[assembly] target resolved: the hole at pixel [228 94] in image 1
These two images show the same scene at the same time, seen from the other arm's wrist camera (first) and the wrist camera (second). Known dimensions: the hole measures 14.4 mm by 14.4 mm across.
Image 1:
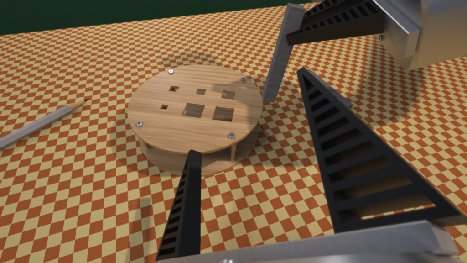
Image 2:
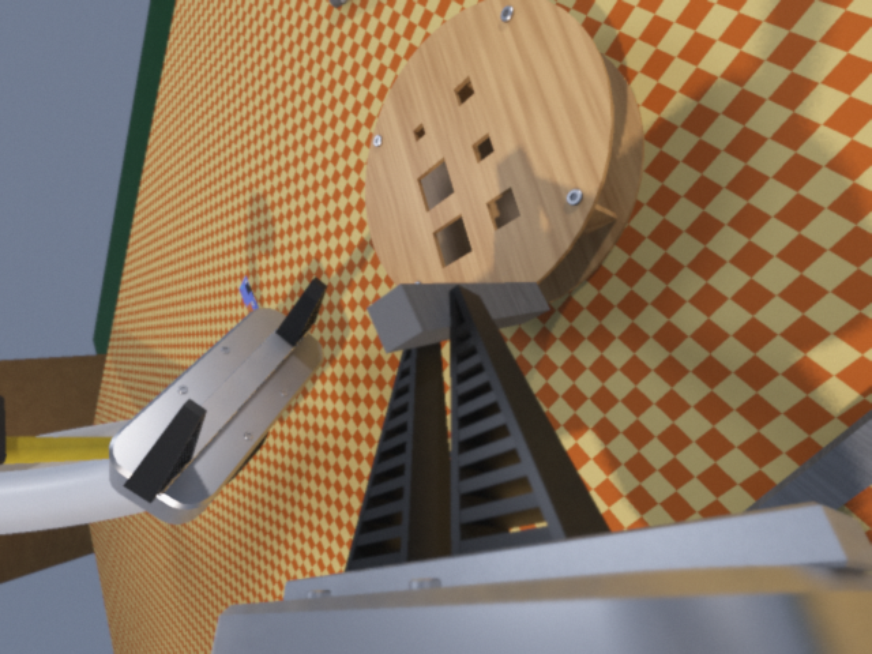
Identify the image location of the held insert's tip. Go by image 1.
(268, 98)
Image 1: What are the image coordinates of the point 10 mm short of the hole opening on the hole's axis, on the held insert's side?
(228, 87)
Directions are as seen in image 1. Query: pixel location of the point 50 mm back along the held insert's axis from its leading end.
(281, 54)
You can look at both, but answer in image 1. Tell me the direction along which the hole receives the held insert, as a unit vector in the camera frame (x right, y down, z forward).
[-0.02, 0.67, 0.74]
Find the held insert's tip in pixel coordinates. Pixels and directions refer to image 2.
(530, 303)
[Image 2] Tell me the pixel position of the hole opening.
(502, 209)
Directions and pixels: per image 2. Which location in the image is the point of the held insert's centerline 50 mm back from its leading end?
(473, 309)
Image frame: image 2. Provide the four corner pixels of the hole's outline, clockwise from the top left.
(485, 203), (510, 186), (520, 215), (494, 231)
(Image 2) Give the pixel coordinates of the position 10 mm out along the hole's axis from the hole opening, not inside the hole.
(489, 205)
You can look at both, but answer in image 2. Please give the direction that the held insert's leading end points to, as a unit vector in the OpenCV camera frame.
[0.55, -0.09, 0.83]
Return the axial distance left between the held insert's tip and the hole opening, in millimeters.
1.6 mm
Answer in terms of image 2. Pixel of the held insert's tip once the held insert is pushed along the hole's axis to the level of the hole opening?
(531, 303)
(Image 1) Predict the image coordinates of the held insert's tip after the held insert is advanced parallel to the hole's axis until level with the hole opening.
(268, 99)
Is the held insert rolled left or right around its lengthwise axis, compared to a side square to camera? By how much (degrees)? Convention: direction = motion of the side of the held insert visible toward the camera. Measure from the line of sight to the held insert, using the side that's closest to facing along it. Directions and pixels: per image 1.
Unclear from this view: somewhere between 1° right and 33° right. A closer look or another angle would help.
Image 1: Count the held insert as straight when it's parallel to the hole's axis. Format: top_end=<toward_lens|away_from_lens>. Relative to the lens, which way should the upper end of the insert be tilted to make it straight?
top_end=toward_lens
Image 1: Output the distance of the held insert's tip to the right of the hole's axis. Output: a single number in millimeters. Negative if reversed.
44.6
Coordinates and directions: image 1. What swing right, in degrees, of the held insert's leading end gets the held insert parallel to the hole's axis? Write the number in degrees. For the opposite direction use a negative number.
7
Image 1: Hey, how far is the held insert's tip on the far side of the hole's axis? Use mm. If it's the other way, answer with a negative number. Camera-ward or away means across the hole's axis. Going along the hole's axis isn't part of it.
-2.5
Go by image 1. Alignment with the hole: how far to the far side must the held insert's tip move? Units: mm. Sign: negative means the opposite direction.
2.5
